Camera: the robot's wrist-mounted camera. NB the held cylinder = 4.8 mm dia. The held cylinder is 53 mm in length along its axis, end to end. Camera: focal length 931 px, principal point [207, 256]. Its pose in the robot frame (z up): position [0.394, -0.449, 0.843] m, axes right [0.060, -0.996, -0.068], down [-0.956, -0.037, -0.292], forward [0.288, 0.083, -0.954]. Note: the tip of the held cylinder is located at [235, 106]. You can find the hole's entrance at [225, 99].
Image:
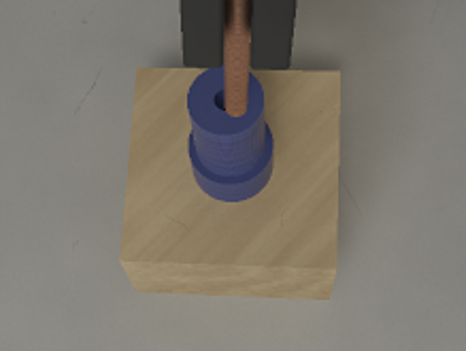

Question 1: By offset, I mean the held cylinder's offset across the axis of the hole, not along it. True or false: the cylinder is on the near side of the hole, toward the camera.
True

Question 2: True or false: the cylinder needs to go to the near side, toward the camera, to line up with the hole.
False

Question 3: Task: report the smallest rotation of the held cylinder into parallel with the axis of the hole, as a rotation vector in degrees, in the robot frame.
[-3, -1, 0]

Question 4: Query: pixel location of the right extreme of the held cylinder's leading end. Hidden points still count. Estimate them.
[247, 105]

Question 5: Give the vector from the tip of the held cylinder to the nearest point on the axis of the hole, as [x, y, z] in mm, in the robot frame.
[6.7, 3.1, 0.0]

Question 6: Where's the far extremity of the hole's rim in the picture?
[224, 89]

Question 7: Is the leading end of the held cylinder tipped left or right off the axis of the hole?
left

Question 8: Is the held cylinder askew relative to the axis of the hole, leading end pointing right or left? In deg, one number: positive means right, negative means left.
-3

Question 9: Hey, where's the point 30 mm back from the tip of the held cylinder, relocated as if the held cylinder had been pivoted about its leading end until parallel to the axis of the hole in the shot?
[229, 33]

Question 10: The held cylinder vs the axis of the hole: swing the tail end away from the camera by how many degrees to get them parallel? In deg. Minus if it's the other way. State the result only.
-1

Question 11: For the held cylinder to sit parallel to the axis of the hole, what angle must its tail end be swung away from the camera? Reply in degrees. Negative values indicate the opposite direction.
-1

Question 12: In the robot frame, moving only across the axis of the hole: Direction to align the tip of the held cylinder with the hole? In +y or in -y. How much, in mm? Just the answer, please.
+y, 3.1 mm

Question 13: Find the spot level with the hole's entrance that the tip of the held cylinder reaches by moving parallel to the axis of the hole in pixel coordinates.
[237, 126]

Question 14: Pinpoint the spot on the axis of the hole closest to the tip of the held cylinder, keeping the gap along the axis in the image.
[223, 78]
